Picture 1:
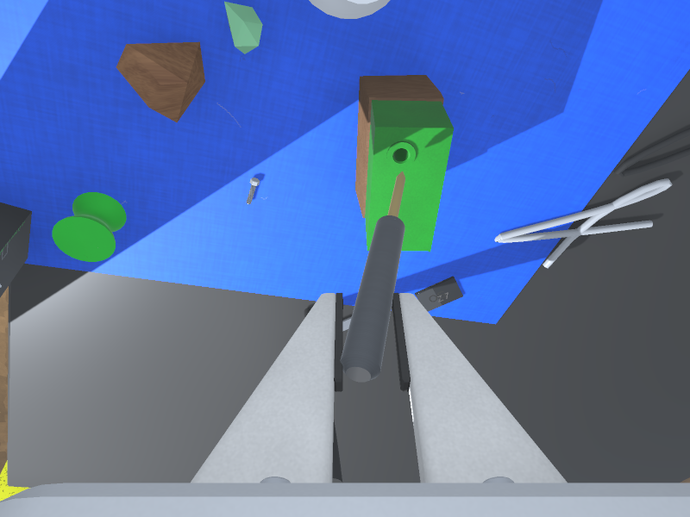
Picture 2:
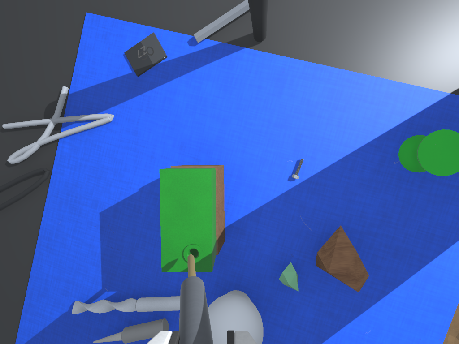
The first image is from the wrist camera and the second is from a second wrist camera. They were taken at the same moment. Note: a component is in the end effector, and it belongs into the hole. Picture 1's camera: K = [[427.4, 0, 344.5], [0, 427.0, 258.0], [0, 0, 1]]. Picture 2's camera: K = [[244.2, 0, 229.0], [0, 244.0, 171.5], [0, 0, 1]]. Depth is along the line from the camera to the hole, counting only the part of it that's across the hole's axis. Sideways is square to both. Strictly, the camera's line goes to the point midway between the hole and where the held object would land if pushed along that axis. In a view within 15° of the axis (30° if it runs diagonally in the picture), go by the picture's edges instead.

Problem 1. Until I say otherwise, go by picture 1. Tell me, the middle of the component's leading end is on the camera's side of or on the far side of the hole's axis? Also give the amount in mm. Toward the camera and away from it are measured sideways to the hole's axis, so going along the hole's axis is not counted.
Far side, 3 mm
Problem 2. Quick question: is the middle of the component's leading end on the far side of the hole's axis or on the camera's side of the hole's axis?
Far side
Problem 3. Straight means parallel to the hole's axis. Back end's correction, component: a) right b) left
a
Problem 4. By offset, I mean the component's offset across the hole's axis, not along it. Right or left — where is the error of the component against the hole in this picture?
Left
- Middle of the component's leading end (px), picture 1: [402, 171]
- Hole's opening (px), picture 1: [401, 155]
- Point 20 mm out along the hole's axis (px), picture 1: [406, 179]
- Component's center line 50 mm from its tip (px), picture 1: [386, 246]
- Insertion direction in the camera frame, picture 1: [0.00, -0.64, 0.76]
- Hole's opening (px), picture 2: [193, 254]
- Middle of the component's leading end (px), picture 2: [190, 254]
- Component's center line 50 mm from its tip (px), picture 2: [193, 301]
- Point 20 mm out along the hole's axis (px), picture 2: [186, 268]
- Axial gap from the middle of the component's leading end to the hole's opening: 8 mm
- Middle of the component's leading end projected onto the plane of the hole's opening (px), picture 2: [193, 249]
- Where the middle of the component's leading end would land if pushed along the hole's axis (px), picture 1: [400, 162]
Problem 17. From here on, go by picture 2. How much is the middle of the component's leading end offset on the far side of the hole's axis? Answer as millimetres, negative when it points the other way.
-3
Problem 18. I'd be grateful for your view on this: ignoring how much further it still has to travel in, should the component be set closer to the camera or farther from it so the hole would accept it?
farther
